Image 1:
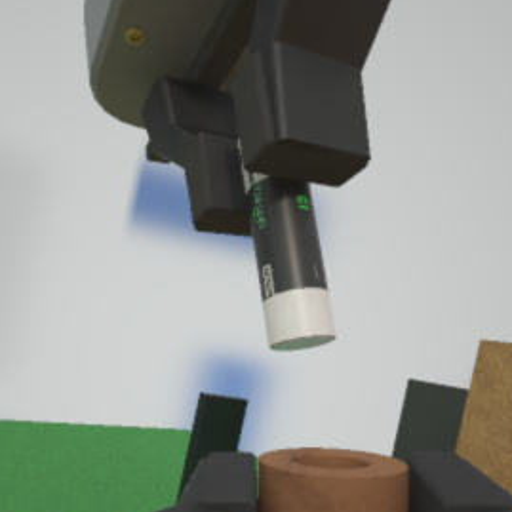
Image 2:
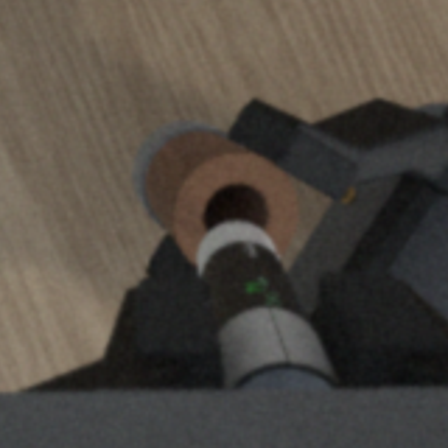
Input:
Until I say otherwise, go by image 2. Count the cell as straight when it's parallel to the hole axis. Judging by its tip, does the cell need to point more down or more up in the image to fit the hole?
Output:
down

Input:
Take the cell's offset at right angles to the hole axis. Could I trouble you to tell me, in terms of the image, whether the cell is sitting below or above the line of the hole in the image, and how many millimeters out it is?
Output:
Below, 1 mm

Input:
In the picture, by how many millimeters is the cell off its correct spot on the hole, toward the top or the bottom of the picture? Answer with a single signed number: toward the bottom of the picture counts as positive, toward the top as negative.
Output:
+1 mm

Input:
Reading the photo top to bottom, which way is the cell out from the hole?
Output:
Toward the bottom

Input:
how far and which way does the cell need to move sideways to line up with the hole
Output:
7 mm right

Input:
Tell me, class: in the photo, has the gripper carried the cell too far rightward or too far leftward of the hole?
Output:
It has carried it too far leftward.

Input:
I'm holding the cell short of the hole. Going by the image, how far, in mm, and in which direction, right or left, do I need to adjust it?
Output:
7 mm, right

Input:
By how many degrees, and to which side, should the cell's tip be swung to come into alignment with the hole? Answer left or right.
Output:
11 degrees, left

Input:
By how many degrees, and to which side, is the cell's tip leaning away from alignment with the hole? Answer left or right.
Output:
11 degrees, right

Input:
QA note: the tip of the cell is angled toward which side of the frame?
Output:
Right
